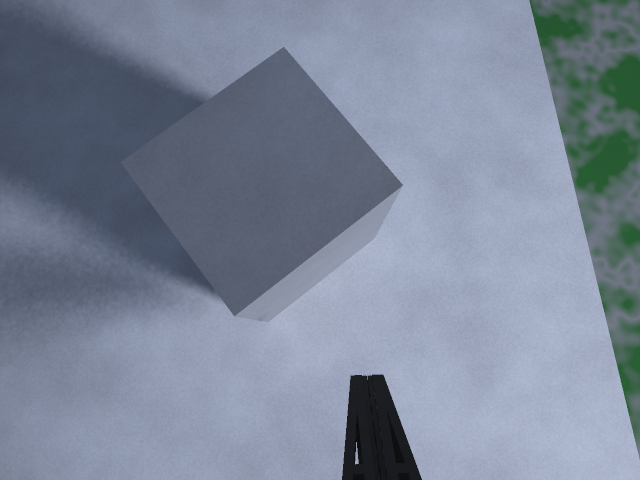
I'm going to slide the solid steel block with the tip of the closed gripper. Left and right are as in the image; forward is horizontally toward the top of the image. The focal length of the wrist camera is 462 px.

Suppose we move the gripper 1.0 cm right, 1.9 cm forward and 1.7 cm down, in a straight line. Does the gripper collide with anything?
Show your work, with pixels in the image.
Path of the gripper's tip: [366, 387] to [391, 321]
Height above the table: 4.0 cm to 2.3 cm
Nothing is in the way.
Answer: No
